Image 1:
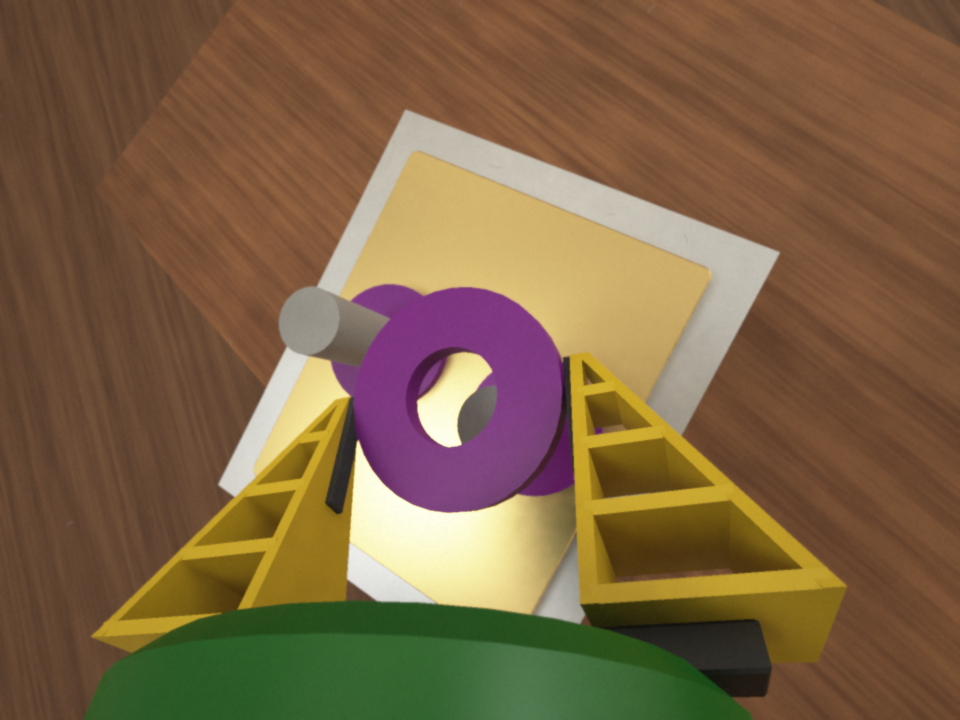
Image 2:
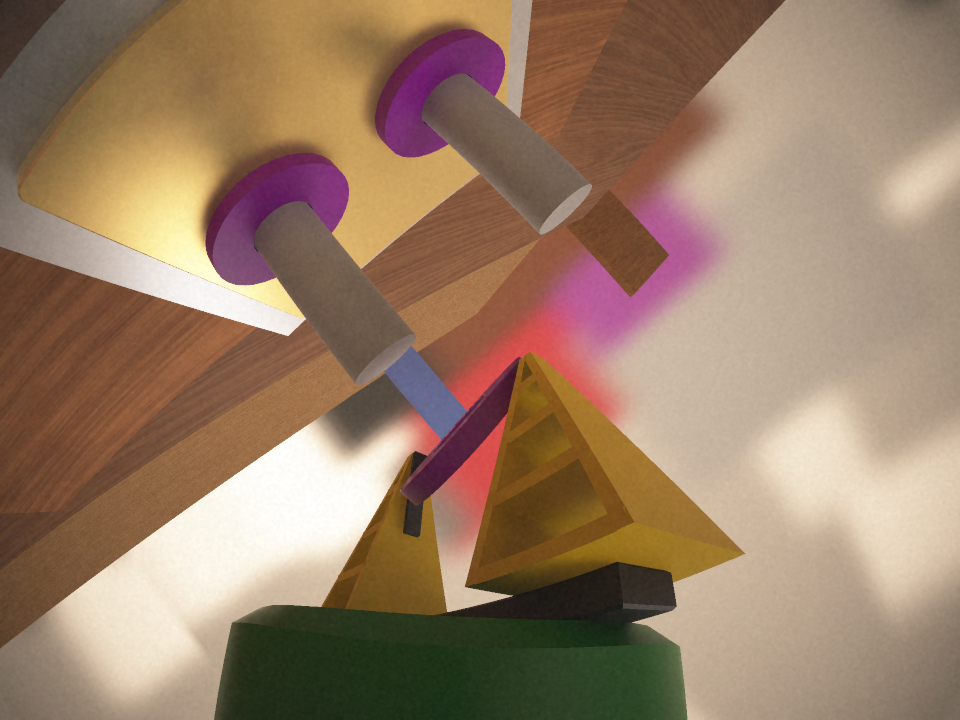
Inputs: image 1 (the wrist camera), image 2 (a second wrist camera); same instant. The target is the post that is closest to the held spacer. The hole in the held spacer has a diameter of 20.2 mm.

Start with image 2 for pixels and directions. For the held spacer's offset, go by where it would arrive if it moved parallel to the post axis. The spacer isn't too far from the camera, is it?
Yes, it is.
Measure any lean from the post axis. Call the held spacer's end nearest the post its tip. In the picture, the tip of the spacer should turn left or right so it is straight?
right
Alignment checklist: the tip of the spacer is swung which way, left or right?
left
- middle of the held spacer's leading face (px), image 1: [460, 399]
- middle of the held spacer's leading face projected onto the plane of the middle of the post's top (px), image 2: [399, 352]
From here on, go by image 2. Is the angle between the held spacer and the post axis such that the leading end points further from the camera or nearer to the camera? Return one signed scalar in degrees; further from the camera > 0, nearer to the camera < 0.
-1
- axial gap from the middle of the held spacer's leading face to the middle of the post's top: 24 mm
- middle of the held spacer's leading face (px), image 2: [459, 423]
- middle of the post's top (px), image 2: [386, 360]
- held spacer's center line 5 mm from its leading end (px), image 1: [450, 396]
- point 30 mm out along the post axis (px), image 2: [464, 452]
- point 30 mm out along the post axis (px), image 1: [455, 423]
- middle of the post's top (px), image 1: [493, 424]
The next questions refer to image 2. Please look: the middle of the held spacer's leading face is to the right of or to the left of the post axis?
right
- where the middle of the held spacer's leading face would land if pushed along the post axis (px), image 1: [489, 404]
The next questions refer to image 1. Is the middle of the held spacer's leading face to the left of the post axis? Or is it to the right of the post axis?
left
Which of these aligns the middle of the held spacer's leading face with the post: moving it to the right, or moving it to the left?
right
